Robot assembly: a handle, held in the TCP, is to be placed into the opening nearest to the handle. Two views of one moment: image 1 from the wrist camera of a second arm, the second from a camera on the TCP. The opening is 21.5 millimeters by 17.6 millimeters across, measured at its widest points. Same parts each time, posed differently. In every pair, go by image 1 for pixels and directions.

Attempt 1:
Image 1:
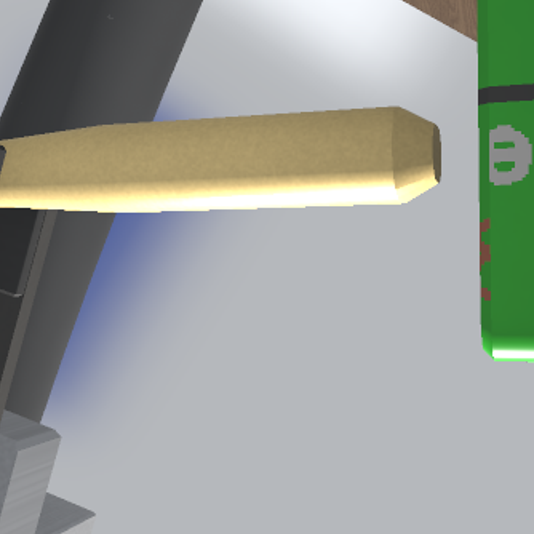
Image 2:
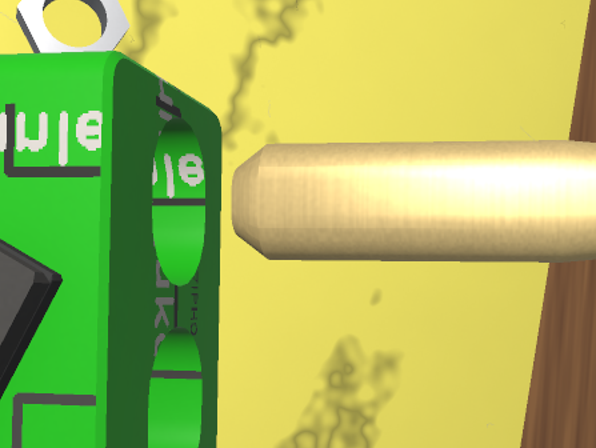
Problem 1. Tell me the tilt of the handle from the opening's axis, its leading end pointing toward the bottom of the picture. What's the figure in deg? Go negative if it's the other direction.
0.0
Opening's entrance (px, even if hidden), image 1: (508, 150)
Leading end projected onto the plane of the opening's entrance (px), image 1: (508, 150)

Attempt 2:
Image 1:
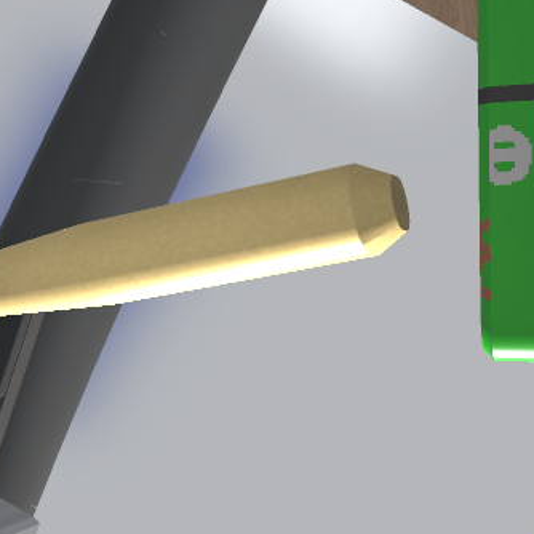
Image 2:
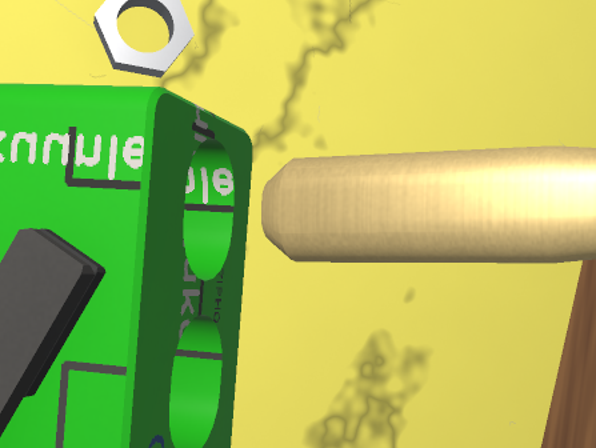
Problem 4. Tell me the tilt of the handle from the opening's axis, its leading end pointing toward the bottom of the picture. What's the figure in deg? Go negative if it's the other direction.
-9.6
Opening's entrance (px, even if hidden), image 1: (508, 150)
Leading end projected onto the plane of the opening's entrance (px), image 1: (508, 199)

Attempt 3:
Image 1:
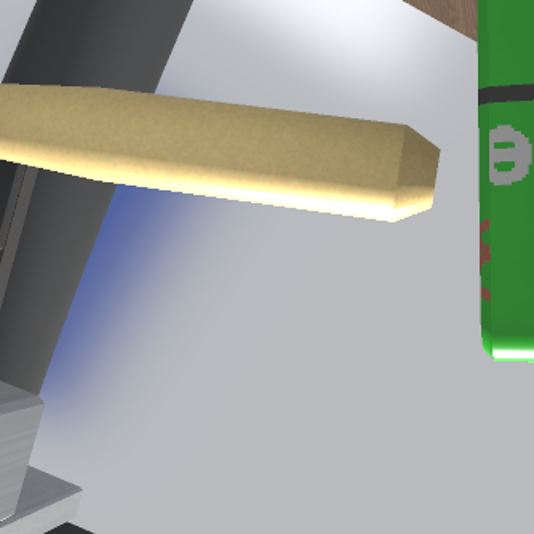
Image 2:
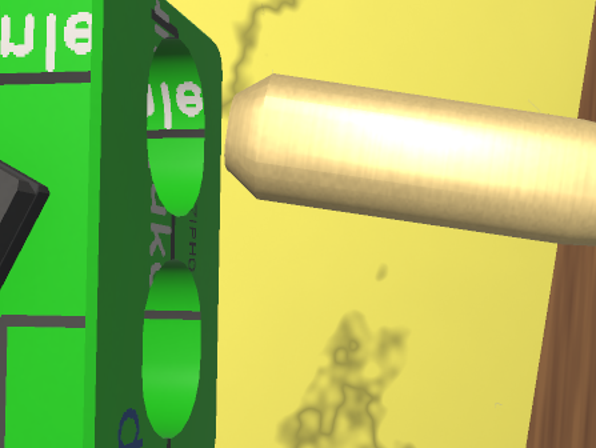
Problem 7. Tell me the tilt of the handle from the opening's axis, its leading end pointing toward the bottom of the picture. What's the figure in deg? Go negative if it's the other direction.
10.0
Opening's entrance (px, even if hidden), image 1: (508, 150)
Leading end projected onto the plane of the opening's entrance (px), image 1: (507, 175)
